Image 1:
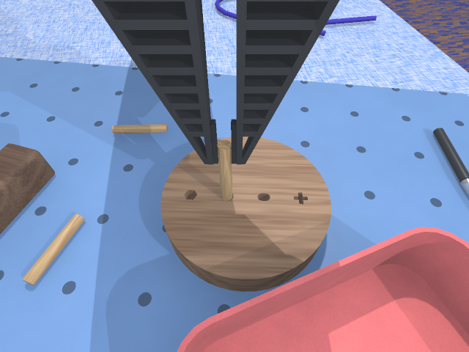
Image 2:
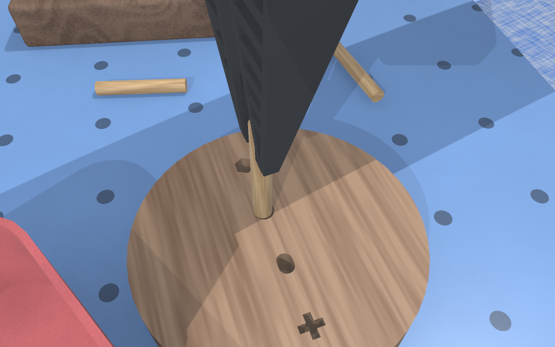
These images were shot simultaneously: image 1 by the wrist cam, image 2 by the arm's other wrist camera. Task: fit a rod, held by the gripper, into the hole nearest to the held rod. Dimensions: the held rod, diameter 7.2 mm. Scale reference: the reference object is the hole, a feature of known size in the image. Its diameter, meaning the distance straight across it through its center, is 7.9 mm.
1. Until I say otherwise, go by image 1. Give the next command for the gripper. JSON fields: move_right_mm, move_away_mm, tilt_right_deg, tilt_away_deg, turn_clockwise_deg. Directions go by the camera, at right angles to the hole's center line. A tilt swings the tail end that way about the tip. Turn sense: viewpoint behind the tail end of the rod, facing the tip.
{"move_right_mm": 0.2, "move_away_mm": 0.3, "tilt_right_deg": 0, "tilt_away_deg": 0, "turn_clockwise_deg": 0}
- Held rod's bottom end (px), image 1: (226, 196)
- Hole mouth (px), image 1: (227, 195)
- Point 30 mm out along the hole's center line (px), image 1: (225, 165)
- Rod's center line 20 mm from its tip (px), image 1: (225, 176)
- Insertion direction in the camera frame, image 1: [0.00, 0.62, 0.78]
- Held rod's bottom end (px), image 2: (262, 210)
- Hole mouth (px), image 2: (263, 210)
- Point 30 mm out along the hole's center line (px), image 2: (261, 158)
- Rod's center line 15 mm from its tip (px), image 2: (261, 185)
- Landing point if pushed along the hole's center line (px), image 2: (262, 210)
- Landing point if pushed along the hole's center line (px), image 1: (226, 196)
